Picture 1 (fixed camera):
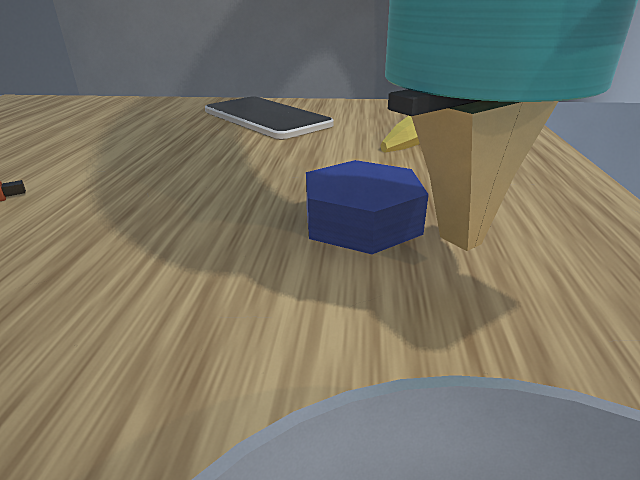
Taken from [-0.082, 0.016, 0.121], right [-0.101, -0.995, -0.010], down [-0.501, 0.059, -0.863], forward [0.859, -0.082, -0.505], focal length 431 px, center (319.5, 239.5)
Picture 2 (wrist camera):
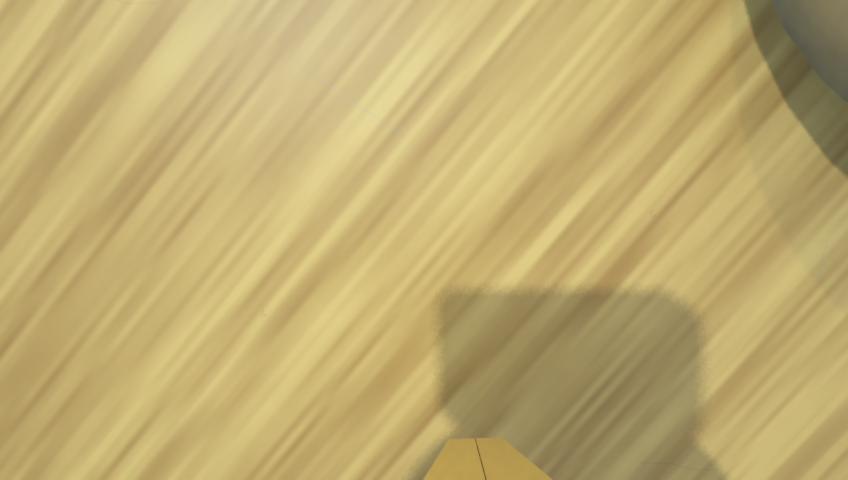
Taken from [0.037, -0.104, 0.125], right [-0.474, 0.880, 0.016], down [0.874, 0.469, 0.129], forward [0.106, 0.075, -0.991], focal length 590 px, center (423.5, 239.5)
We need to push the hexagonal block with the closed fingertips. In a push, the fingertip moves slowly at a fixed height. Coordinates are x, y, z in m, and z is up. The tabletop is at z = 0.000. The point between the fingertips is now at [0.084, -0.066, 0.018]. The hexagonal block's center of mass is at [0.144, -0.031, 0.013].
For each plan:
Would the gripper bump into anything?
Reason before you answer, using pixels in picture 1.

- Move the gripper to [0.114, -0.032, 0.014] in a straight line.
Path of the gripper's tip: [460, 242] to [374, 225]
Height above the table: 0.018 m to 0.014 m
After 0.031 m, a finger hits the hexagonal block at [400, 202].
Answer: Yes
